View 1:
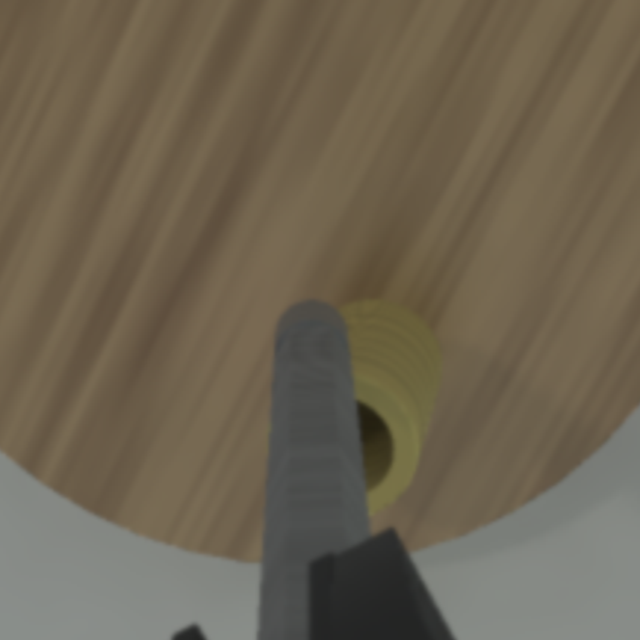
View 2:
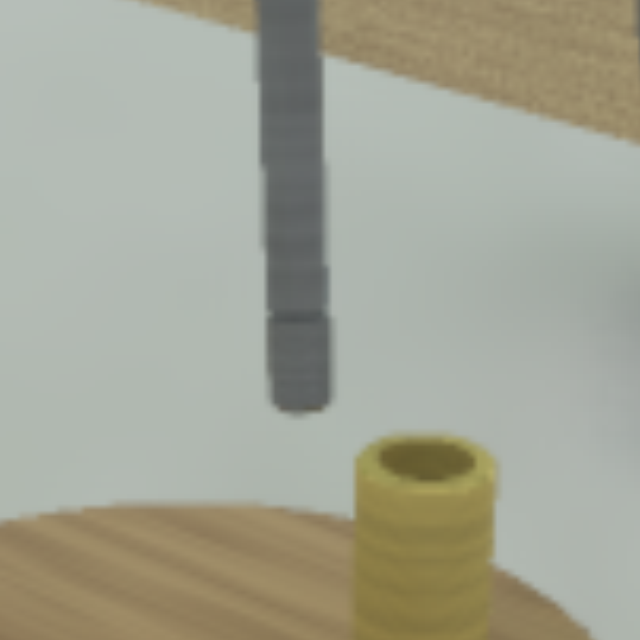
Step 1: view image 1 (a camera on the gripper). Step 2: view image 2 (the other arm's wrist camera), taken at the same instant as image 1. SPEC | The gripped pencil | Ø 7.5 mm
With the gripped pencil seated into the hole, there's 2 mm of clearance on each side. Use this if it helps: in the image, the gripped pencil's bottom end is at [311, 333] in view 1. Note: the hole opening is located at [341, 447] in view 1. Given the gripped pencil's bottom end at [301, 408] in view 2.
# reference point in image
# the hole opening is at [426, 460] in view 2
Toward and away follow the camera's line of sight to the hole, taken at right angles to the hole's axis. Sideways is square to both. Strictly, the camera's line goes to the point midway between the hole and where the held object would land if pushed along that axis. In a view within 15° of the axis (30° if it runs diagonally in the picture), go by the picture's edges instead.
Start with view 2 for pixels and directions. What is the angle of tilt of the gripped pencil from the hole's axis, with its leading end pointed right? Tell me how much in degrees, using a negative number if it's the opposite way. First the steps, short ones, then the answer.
Leading end at [301, 408]
30 mm back along its center line: [292, 147]
If it were straight, that would be at [305, 157]
The difference has a component of 14.4 px left
At about 9.01 px/mm, that's 14.4 / 9.01 = 1.6 mm
Its back end leans asin(1.6 / 30) = 3° that way, so its leading end points right
Answer: 3
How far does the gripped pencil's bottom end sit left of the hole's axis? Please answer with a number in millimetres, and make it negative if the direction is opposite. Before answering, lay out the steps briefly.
Leading end at [301, 408], hole at [426, 460]
Gap along the axis ≈ 5.8 mm
Pushed straight in, it lands at [300, 454]
Its miss has a component of 126.0 px left
Scale that way ≈ 8.58 px/mm
Offset = 126.0 / 8.58 = 14.7 mm
Answer: 14.7
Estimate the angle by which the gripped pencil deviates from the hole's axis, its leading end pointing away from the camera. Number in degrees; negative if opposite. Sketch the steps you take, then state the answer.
If it were straight, the gripped pencil would be seen about 67° from end-on
It's seen about 77° from end-on
Its back end leans 77 - 67 = 10° away from the camera, so its leading end points towards the camera
Answer: -10
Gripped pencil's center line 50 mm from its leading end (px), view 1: [315, 472]
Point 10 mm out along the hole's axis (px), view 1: [327, 482]
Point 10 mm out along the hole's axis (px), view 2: [429, 380]
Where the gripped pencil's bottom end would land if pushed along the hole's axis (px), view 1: [320, 317]
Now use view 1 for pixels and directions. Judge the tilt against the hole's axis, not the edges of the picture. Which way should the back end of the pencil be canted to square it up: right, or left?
It should be canted left.
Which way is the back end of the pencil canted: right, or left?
It's canted right.
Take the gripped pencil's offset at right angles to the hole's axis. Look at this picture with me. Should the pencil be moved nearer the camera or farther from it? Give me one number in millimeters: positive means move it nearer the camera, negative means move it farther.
-12.4 mm
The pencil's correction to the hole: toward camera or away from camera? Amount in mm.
Away from camera, 12.4 mm.
